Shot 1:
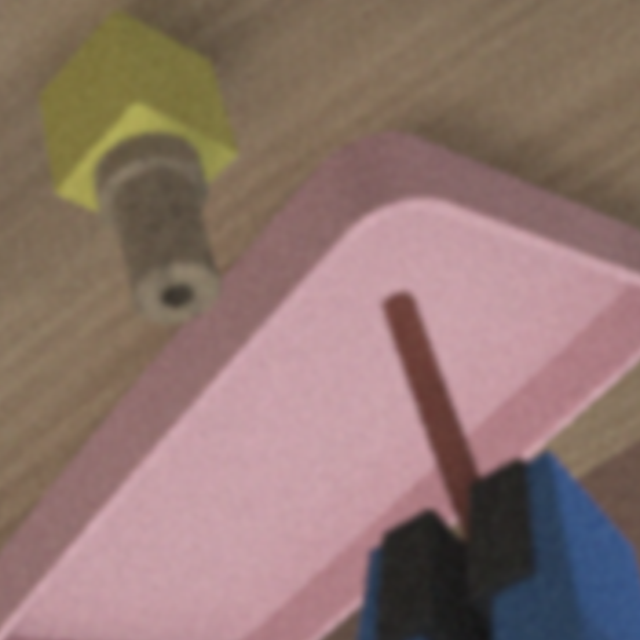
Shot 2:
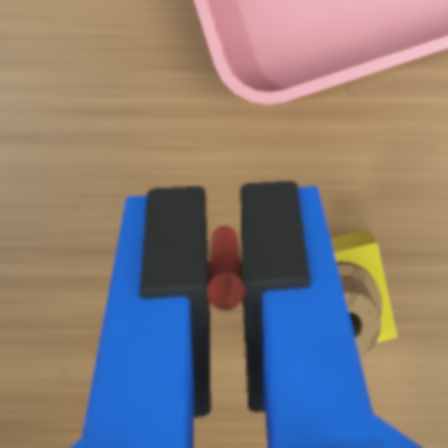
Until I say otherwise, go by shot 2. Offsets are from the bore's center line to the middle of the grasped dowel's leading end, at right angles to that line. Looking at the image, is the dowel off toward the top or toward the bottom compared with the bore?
It's off toward the top of the image.
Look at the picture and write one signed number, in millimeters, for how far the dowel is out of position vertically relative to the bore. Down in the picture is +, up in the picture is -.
-17 mm
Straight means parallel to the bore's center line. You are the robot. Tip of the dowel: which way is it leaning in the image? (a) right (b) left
b
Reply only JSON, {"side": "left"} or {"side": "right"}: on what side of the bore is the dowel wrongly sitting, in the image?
{"side": "left"}
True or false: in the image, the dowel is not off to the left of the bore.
False
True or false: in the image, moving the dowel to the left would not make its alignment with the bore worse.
False
